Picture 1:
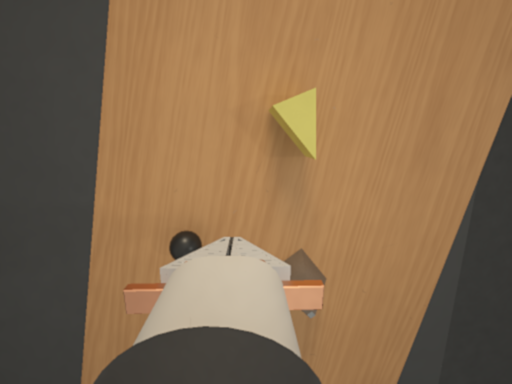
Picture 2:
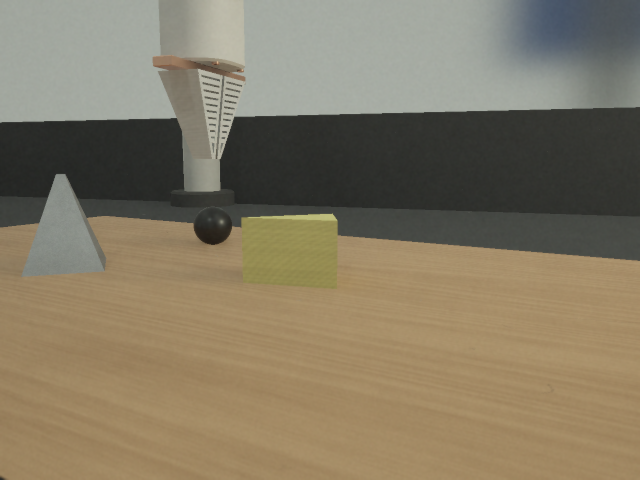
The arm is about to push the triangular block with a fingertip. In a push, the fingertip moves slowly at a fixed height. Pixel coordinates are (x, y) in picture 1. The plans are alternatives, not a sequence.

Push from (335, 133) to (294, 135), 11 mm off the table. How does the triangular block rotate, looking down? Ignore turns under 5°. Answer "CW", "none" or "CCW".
CW

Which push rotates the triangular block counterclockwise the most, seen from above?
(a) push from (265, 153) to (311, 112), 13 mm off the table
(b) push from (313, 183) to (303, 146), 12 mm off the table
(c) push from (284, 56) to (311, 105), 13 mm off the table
(a)

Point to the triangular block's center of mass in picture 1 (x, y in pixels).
(296, 120)
